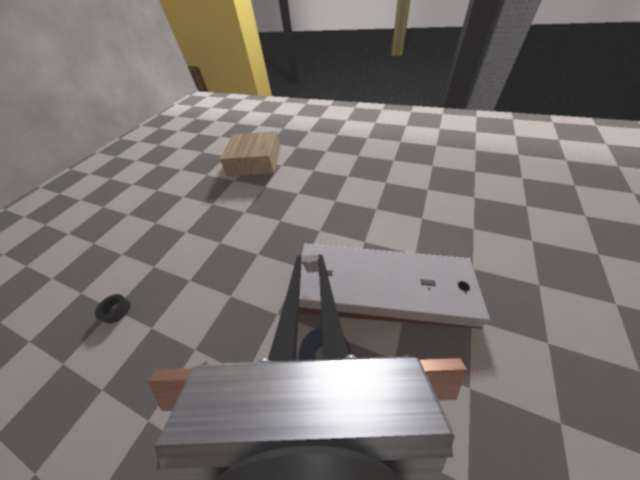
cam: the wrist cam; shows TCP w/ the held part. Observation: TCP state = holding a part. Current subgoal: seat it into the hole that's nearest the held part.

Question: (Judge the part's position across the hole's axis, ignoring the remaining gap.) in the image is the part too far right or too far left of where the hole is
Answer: too far left

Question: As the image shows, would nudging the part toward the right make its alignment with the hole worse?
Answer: No

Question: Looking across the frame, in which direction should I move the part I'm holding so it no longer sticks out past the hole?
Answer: To the right.

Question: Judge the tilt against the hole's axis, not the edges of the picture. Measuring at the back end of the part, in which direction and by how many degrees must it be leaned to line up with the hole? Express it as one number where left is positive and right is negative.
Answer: -13°

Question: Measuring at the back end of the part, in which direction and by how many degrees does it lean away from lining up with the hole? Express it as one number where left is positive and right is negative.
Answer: +13°

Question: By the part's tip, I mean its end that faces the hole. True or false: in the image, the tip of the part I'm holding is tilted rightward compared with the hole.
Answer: True

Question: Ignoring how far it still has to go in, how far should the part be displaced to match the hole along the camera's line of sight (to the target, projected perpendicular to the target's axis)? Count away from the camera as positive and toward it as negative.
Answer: +3.8 mm

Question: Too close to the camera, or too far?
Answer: Too close.
